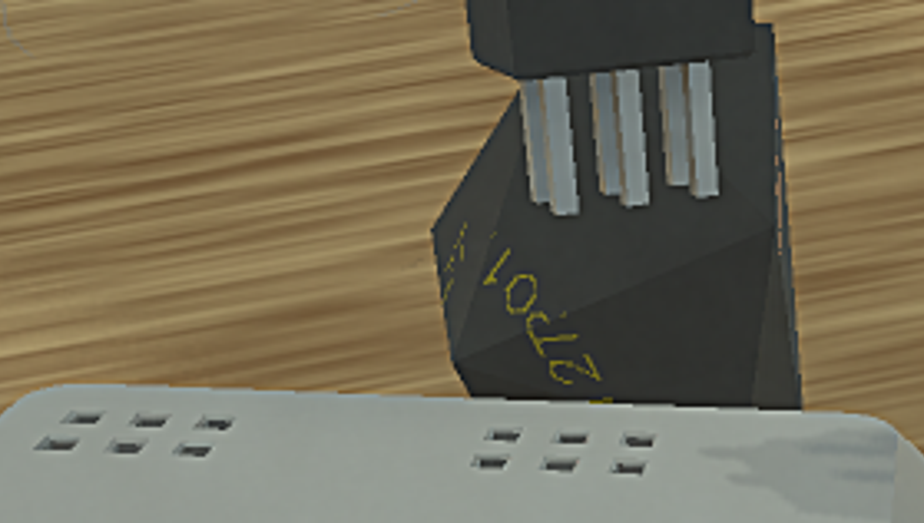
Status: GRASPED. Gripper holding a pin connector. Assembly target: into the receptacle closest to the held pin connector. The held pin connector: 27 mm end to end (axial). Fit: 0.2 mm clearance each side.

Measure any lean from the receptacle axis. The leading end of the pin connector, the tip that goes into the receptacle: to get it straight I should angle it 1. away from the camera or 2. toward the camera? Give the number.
1

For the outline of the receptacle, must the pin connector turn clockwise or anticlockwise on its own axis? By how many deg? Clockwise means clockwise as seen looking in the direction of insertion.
26.1° clockwise

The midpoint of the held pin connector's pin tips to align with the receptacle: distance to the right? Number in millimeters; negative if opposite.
-3

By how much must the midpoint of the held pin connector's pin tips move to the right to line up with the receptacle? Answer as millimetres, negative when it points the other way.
-3

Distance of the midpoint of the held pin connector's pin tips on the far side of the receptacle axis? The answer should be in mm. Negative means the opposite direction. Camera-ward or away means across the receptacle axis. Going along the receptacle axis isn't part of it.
2

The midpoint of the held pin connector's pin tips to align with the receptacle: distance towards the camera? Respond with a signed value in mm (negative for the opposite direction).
2
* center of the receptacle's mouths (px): (565, 449)
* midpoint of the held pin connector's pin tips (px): (624, 197)
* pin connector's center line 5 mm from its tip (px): (614, 89)
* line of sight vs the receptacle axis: 67.4°
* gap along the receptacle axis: 12 mm
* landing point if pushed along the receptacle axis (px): (632, 433)
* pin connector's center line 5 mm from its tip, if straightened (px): (620, 90)
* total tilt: 6.3°
